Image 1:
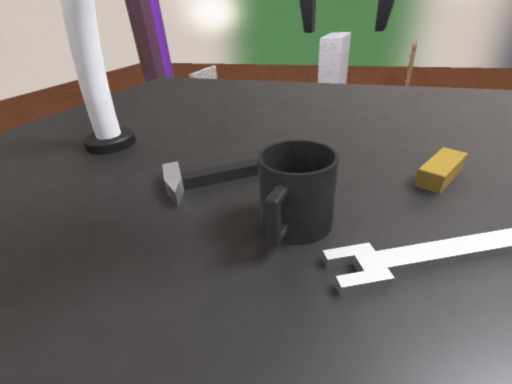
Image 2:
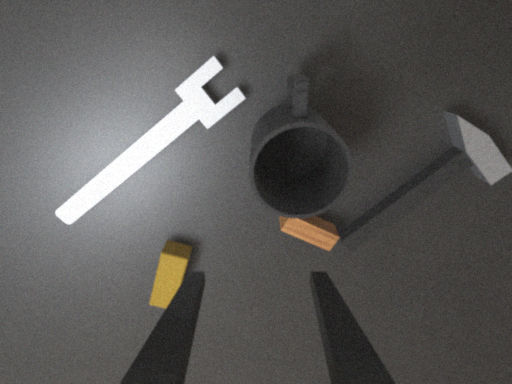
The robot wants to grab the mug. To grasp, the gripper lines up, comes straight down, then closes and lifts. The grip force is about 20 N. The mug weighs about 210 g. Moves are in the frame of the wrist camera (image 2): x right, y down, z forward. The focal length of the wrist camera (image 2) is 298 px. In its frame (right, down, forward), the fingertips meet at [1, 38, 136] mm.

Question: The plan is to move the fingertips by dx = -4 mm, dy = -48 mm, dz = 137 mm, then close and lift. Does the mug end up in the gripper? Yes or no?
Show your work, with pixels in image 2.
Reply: Open fingertips: [226, 181] and [279, 181]
Their height above the table: 49 mm
Way in: clear.
The fingers overlap it by 35 mm from their tips.
Width at the pads: 8 mm
Once gripped, the pads press on it head-on.
Weight: about 210 g
Center of mass: [294, 147], 42 mm horizontally from the middle of where it's gripped
The pads can hold that.
Answer: Yes

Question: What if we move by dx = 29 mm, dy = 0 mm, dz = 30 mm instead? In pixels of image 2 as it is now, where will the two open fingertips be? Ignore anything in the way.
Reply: [265, 261] and [352, 261]

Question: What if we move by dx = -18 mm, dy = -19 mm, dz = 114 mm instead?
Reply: [207, 215] and [264, 215]

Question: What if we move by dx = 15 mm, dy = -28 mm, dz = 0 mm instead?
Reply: [238, 215] and [343, 215]

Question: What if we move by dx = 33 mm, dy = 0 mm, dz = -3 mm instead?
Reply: [278, 278] and [386, 278]
